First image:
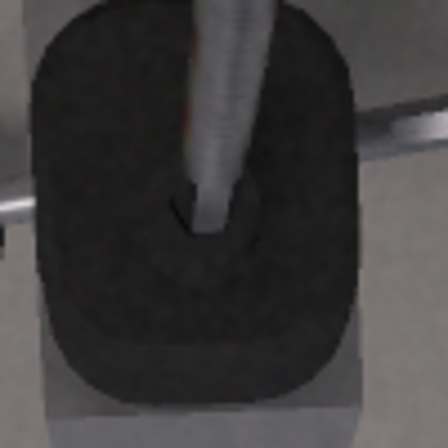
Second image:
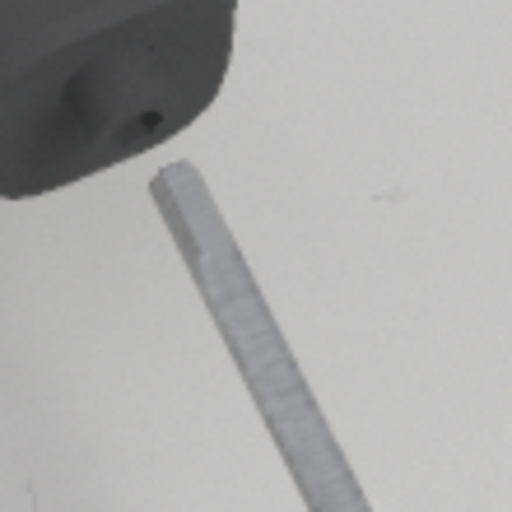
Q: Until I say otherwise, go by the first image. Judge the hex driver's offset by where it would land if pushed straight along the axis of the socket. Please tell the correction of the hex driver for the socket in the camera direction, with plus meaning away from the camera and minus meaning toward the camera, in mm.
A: +3 mm
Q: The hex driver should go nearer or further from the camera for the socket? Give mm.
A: Further, 3 mm.
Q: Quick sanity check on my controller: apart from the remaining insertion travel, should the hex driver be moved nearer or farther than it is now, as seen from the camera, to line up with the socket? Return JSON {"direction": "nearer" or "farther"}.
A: {"direction": "farther"}
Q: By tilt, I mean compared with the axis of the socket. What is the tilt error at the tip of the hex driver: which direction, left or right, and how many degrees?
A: Left, 3°
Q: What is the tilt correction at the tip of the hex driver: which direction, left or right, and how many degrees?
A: Right, 3°
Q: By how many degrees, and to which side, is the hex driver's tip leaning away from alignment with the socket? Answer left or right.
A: 3 degrees, left
